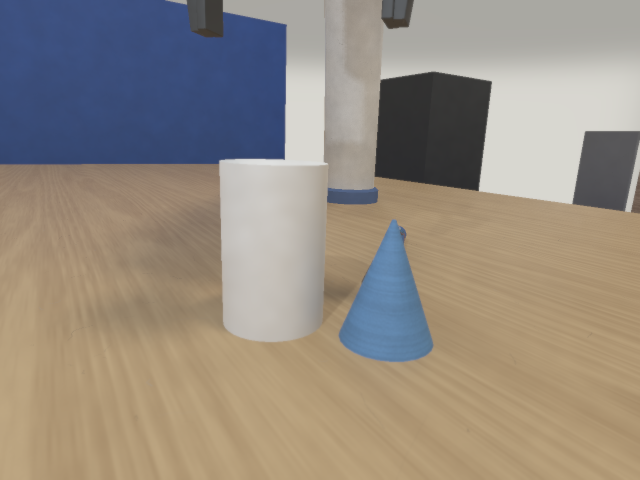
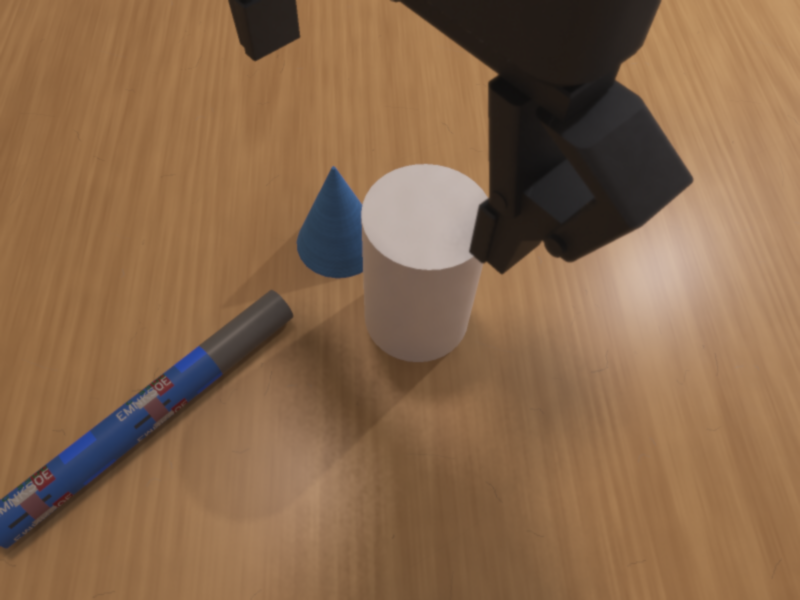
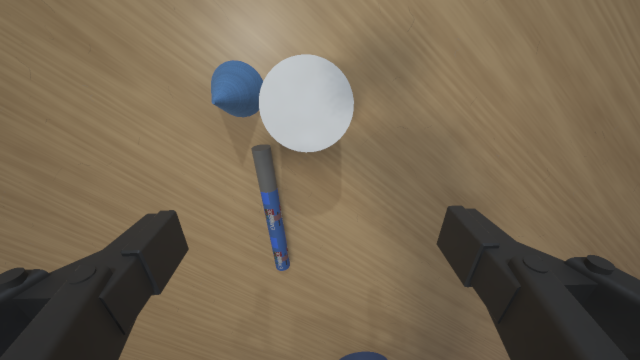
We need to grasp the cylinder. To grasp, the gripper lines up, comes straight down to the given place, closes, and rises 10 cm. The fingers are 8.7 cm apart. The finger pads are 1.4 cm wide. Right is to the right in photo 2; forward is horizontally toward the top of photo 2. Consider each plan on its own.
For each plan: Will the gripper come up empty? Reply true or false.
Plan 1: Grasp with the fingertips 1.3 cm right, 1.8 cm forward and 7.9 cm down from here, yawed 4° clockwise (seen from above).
false
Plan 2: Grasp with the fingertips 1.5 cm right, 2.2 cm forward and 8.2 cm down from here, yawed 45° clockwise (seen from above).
false
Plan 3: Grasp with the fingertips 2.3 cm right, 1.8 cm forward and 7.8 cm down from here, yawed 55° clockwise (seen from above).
false
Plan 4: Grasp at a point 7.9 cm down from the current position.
true
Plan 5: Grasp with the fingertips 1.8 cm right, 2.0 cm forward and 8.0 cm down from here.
false
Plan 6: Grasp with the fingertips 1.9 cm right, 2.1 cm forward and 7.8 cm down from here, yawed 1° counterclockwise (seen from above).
false
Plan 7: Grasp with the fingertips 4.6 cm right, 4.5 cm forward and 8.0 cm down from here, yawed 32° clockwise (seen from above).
true
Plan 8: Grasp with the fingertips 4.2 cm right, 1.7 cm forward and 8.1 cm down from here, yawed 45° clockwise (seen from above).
true
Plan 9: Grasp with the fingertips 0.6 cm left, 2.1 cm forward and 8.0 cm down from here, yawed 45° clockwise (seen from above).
true
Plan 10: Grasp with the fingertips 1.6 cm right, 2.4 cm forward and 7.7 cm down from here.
false
